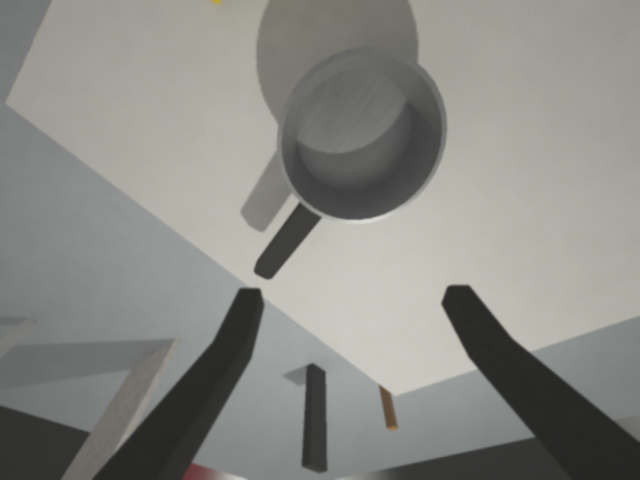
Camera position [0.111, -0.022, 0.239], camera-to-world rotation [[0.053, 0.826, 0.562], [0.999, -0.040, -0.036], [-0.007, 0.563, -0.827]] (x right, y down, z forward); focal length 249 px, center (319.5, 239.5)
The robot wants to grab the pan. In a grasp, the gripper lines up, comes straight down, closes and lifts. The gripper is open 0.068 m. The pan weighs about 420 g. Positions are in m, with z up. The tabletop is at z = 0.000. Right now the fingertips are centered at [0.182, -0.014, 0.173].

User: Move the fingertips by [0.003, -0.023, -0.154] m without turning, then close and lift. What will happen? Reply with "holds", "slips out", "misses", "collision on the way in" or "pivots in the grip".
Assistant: pivots in the grip

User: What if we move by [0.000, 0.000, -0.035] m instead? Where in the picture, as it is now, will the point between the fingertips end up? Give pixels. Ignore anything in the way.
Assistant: [345, 243]

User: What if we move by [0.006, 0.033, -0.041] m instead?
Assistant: [408, 243]

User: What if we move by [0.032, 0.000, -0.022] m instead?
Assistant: [347, 307]

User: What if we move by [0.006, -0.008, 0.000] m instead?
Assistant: [331, 308]
